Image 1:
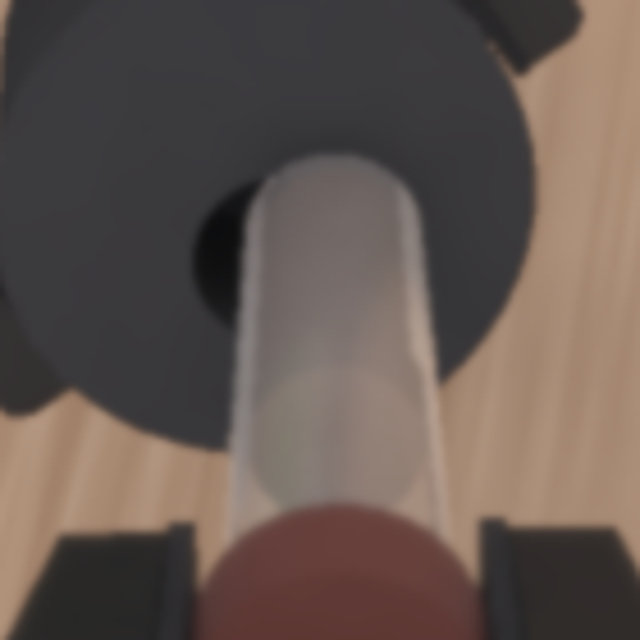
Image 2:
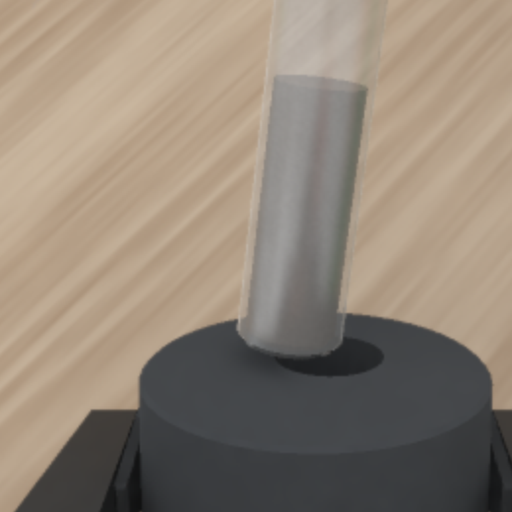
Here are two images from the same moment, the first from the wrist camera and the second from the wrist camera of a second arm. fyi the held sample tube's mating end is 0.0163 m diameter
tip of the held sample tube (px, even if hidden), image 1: [333, 229]
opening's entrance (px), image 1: [279, 259]
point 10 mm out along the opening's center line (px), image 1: [290, 302]
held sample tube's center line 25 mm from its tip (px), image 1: [335, 354]
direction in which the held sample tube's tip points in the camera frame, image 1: [0.00, -0.30, 0.95]
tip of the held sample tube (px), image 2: [289, 338]
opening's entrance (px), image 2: [329, 355]
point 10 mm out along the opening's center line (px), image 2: [329, 293]
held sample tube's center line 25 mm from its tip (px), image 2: [308, 183]
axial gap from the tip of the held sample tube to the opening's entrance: 2.8 mm
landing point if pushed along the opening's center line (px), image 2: [289, 356]
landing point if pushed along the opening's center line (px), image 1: [329, 218]

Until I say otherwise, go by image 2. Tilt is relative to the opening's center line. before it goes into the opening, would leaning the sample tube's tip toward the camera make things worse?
no

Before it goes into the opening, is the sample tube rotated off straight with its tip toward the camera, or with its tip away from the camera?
It's rotated with its tip away from the camera.

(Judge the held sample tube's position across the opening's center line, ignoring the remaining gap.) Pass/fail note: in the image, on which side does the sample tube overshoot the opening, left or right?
Left

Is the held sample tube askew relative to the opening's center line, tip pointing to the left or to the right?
left

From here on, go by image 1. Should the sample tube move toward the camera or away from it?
away
